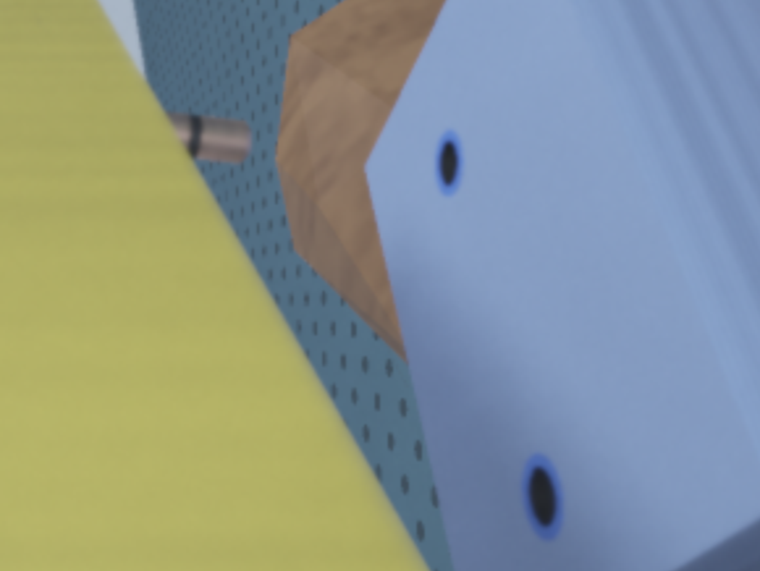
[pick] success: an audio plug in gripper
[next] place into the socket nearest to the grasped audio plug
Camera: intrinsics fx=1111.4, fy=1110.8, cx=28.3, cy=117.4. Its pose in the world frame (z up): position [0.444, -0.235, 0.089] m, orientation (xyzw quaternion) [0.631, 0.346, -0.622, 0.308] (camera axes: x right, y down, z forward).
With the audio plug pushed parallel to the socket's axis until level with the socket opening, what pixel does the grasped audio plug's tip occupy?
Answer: (451, 151)

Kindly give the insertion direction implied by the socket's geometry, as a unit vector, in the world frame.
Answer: [0.00, 0.00, -1.00]

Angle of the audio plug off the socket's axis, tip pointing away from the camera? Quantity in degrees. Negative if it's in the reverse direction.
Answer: +4

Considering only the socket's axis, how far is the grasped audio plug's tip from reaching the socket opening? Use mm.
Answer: 16.8 mm

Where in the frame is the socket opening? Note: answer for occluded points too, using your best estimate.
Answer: (448, 163)

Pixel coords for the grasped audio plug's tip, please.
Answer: (247, 142)

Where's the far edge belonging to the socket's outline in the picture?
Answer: (439, 162)

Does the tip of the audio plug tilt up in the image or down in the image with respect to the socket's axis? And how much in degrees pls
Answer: Down, 4°

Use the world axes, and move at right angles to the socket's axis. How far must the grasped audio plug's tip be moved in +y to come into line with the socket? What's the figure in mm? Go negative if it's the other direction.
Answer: -1.0

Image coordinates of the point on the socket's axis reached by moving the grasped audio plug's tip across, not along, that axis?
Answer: (245, 154)

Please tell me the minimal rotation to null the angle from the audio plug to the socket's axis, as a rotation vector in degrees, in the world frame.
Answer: [5, 1, 0]

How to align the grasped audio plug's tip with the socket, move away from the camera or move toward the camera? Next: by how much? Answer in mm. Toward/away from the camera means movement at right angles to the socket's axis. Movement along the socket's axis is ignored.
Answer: Away, 0.5 mm

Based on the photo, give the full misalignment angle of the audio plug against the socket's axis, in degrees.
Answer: 6°
